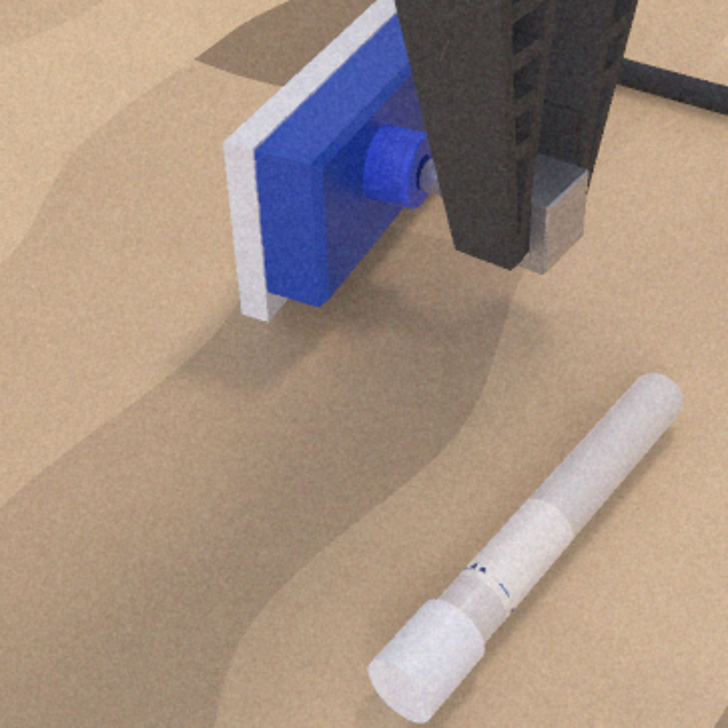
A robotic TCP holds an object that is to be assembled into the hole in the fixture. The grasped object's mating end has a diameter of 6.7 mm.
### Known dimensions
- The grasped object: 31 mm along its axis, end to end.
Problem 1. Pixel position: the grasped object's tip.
(428, 174)
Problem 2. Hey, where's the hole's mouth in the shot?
(423, 172)
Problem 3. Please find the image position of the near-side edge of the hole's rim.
(417, 170)
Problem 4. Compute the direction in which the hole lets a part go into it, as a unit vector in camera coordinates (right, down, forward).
[-0.88, -0.24, 0.42]
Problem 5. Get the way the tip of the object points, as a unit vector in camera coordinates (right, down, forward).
[-0.78, -0.32, 0.54]
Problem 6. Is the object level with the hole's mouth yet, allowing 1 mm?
Yes
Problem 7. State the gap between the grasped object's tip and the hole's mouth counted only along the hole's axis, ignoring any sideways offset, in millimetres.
0.7 mm
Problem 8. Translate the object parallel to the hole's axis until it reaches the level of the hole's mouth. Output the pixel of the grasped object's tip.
(425, 173)
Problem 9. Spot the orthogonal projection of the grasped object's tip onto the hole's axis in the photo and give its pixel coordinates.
(426, 173)
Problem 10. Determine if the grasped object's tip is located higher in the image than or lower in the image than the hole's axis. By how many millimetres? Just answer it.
Lower, 0.2 mm
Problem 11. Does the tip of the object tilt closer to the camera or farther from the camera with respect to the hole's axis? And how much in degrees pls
Farther, 8°
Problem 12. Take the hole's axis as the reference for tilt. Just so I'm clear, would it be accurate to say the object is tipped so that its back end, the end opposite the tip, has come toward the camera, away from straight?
Yes
